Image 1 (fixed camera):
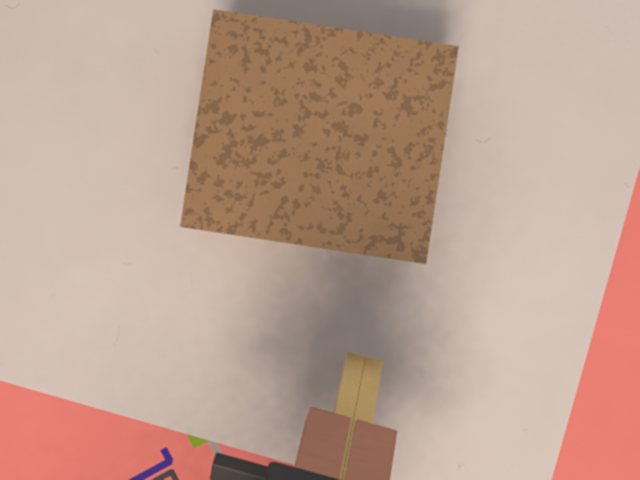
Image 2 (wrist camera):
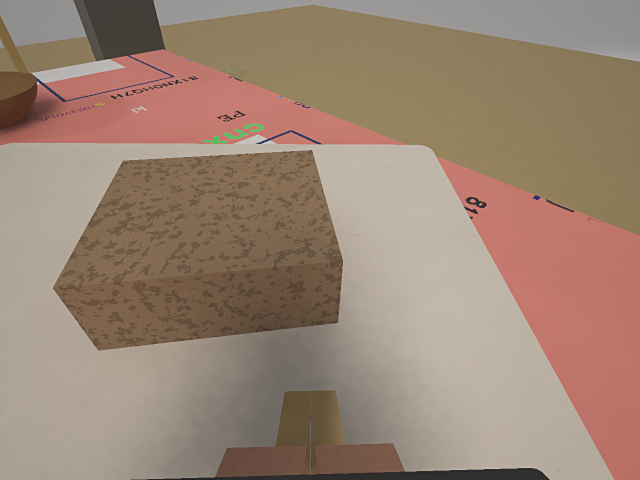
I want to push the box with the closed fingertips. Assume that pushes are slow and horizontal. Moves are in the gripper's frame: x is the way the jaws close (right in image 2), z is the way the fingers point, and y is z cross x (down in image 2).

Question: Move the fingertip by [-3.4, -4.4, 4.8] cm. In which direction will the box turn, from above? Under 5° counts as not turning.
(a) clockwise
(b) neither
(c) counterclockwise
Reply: b

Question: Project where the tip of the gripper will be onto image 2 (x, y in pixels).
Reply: [236, 265]

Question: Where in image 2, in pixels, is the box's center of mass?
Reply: [221, 235]
